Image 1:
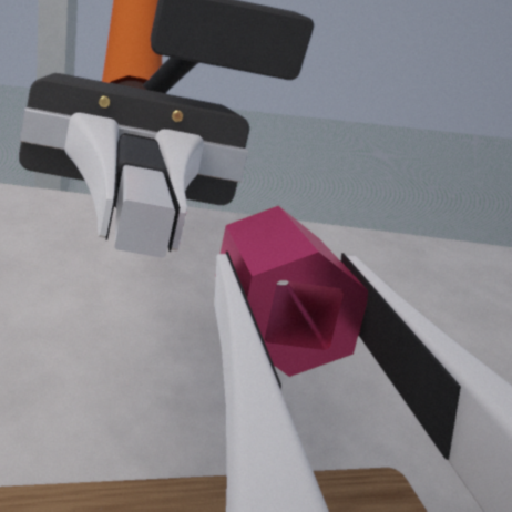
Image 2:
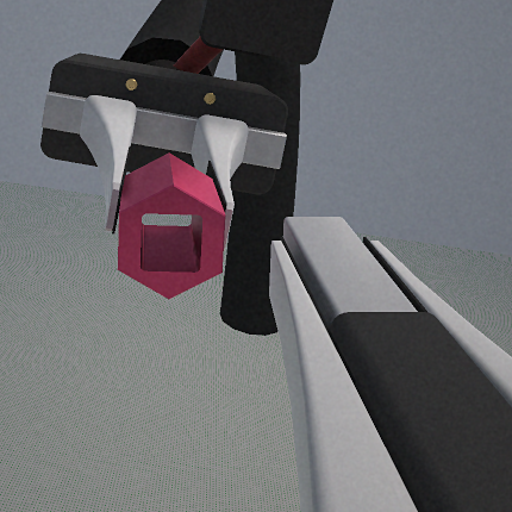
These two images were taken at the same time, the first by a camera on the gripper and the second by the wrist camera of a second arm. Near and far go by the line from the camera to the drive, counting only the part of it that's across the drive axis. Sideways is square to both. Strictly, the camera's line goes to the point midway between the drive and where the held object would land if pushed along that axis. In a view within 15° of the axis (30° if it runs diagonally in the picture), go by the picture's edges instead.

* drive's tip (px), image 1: (144, 229)
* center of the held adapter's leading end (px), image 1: (266, 256)
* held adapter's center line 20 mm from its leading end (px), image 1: (295, 302)
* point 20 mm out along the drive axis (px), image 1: (148, 265)
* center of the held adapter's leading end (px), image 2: (171, 243)
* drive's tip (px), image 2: (312, 244)
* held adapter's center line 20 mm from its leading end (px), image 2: (167, 208)
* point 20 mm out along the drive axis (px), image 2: (289, 206)
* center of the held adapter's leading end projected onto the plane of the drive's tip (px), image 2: (171, 247)
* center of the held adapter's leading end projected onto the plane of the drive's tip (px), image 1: (264, 253)

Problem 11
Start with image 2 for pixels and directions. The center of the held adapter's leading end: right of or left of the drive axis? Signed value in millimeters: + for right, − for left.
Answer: -28.6

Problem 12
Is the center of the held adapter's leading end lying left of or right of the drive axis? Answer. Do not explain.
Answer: left

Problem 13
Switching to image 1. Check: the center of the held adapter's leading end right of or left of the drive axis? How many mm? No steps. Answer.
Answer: right, 24.5 mm
